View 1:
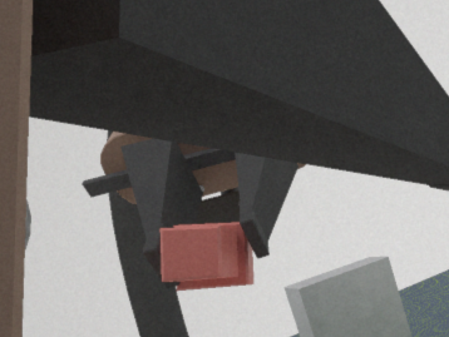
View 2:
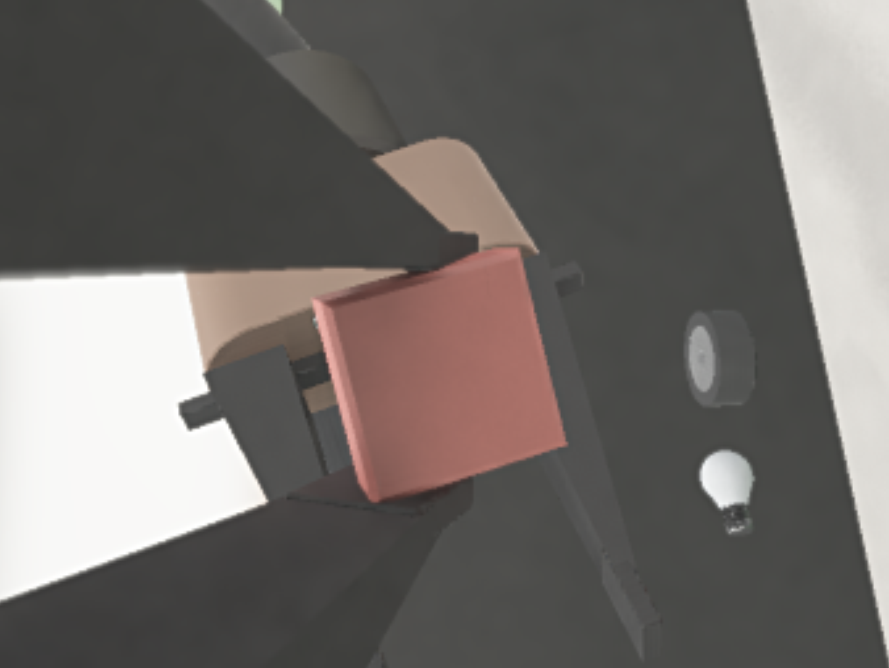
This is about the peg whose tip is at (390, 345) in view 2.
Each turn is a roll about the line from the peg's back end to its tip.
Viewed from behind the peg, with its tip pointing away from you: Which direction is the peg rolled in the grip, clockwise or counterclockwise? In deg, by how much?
Counterclockwise, 16°
